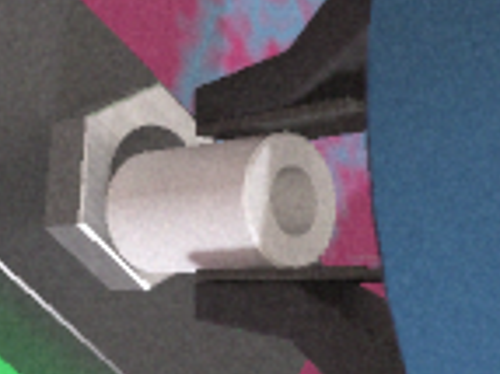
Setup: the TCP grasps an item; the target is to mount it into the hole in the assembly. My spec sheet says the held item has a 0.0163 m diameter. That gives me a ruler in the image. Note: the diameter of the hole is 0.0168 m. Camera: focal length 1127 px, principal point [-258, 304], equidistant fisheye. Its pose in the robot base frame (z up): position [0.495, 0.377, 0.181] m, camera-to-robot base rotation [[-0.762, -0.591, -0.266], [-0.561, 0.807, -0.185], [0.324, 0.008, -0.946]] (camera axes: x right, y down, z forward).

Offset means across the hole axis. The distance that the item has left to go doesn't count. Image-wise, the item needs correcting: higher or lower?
Higher
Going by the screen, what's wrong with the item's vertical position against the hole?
It's low
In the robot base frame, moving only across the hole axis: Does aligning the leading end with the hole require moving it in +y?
no
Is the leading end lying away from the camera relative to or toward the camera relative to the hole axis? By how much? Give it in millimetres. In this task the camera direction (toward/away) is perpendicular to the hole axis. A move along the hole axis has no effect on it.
toward, 2.4 mm
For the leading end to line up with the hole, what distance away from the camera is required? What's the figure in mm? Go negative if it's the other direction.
2.4
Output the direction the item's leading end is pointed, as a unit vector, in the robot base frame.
[0.00, -0.01, -1.00]
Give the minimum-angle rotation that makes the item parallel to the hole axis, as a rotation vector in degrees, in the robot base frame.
[0, 0, 0]
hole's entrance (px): [156, 184]
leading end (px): [153, 212]
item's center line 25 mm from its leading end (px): [284, 201]
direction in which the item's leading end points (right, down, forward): [-0.32, -0.02, 0.95]
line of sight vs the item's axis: 40 degrees
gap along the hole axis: 1.4 mm
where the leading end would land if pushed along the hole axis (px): [146, 212]
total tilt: 0 degrees
